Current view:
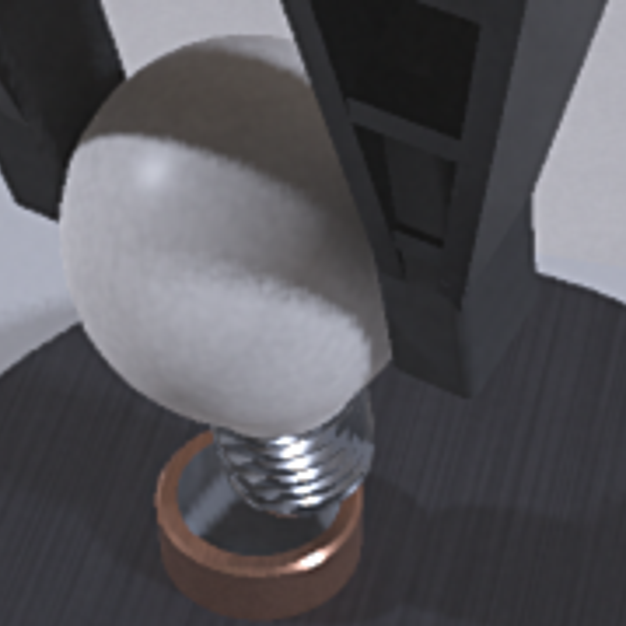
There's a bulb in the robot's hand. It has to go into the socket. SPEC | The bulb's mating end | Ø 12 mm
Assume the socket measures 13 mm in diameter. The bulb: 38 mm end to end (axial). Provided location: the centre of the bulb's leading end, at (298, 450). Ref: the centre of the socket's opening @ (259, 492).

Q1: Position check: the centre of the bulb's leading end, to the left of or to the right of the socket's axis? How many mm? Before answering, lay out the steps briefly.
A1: Lower end at (298, 450), socket at (259, 492)
Gap along the axis ≈ 5.4 mm
Pushed straight in, it lands at (299, 499)
Its miss has a component of 39.8 px to the right
Scale that way ≈ 12.78 px/mm
Offset = 39.8 / 12.78 = 3.1 mm
So: 3.1 mm right

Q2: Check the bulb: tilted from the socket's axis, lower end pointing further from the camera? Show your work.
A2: Lower end at (298, 450)
30 mm back along its center line: (238, 197)
If it were straight, that would be at (294, 114)
The difference has a component of 69.4 px nearer to the camera
At about 10.86 px/mm, that's 69.4 / 10.86 = 6.4 mm
Its top leans asin(6.4 / 30) = 12° that way, so its lower end points further from the camera
So: Yes

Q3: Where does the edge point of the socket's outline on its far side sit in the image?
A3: (257, 430)

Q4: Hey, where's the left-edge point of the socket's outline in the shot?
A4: (176, 494)

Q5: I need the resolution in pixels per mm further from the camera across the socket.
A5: 9.7

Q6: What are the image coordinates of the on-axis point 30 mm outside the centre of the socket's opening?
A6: (246, 178)

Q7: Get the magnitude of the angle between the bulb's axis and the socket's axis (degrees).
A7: 14
